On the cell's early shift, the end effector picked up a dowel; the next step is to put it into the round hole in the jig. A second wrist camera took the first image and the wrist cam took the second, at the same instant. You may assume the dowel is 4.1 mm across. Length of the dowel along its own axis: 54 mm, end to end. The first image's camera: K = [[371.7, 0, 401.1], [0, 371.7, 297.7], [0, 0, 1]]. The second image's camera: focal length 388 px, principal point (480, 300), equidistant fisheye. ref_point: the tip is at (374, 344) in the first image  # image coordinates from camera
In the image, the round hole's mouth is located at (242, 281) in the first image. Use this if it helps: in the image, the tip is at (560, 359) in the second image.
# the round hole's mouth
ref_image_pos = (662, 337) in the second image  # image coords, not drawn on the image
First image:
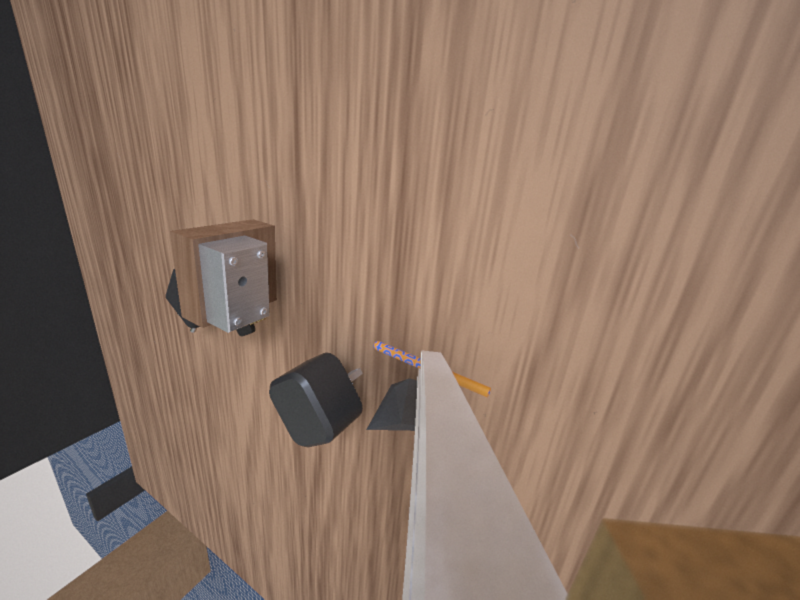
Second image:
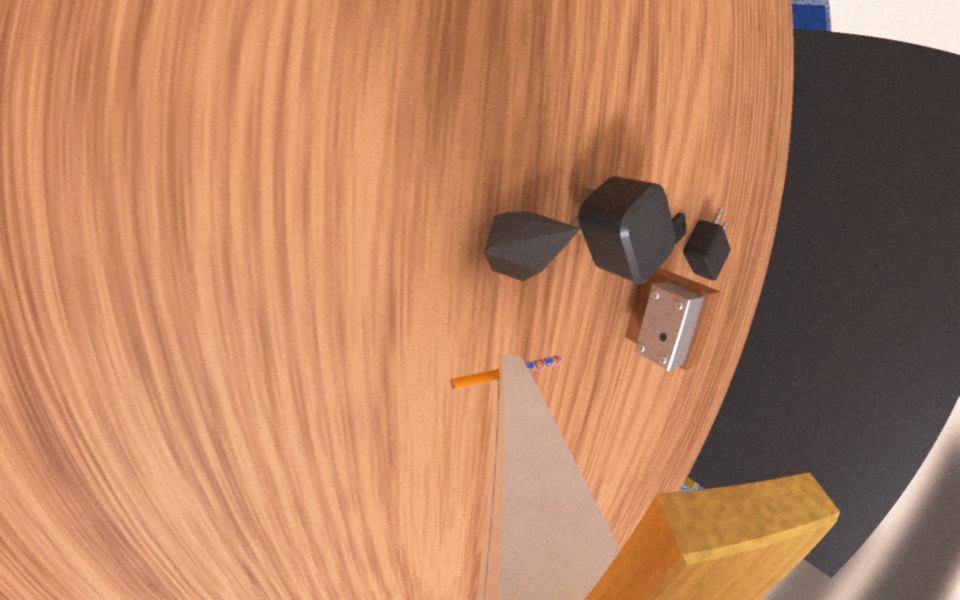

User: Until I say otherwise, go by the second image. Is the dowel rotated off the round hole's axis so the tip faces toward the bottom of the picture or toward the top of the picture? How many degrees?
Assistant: 0.0 deg
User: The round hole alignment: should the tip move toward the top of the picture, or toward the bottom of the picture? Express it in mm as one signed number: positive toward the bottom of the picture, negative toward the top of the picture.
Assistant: 3.2
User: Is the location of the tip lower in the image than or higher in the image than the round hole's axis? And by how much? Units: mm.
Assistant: Higher, 3.2 mm
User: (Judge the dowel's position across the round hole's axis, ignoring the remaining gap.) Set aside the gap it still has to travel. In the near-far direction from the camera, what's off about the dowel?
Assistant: It's too near the camera.
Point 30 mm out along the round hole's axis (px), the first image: (281, 297)
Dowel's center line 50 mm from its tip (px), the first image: (479, 388)
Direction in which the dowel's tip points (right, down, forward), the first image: [-0.85, -0.29, 0.44]
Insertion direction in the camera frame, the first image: [-0.85, -0.29, 0.44]
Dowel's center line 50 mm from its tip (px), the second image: (461, 381)
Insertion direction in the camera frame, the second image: [0.85, -0.09, 0.52]
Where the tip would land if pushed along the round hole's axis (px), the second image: (664, 330)
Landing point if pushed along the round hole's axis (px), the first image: (243, 288)
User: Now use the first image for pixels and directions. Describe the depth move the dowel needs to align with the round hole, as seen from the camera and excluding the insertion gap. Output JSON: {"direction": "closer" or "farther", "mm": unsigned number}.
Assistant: {"direction": "closer", "mm": 2.3}
